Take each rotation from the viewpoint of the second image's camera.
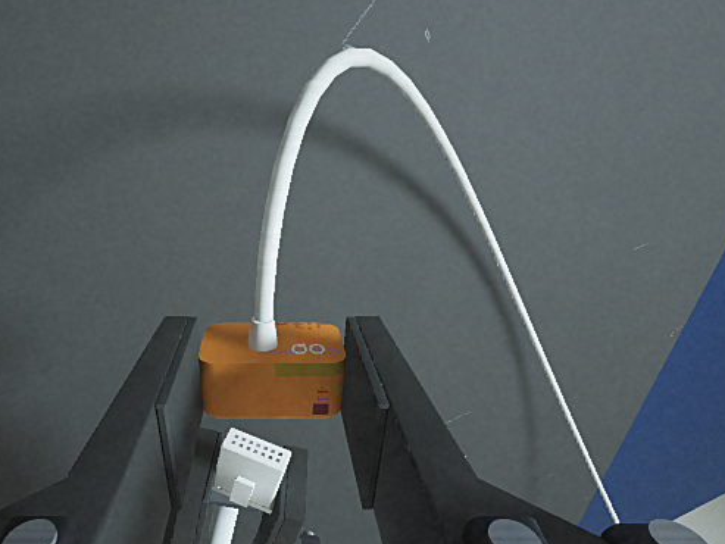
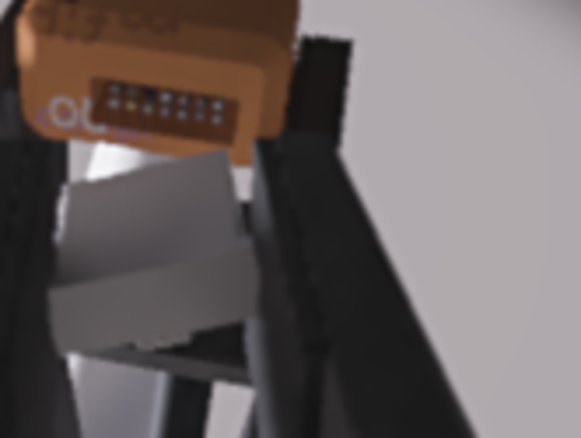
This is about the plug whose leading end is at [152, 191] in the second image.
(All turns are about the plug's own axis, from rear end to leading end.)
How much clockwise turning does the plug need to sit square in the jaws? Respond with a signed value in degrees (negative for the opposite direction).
13

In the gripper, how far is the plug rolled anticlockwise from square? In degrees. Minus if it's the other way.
13
